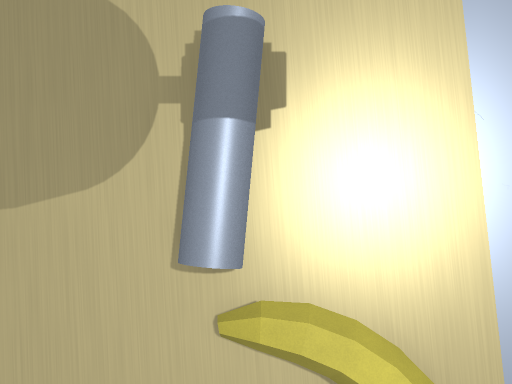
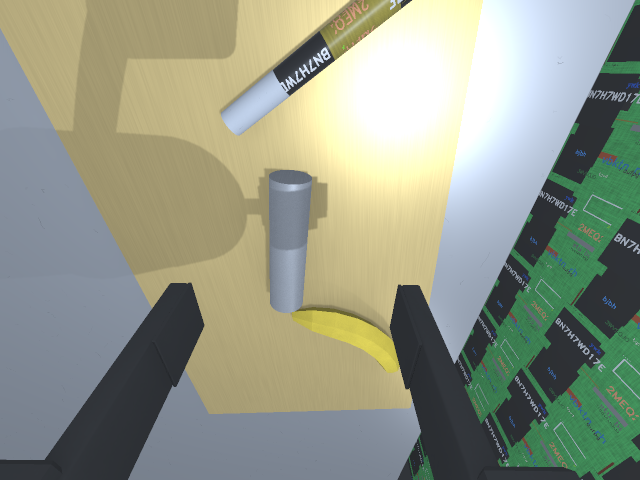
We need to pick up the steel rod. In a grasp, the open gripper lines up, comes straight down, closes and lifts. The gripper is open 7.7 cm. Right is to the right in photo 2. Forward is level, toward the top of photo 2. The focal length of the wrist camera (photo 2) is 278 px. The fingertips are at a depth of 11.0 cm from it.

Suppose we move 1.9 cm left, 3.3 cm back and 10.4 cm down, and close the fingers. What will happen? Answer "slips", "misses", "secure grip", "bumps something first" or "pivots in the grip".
secure grip

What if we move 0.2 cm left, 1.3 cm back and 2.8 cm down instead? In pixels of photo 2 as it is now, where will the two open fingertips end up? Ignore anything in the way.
(220, 284) and (373, 285)
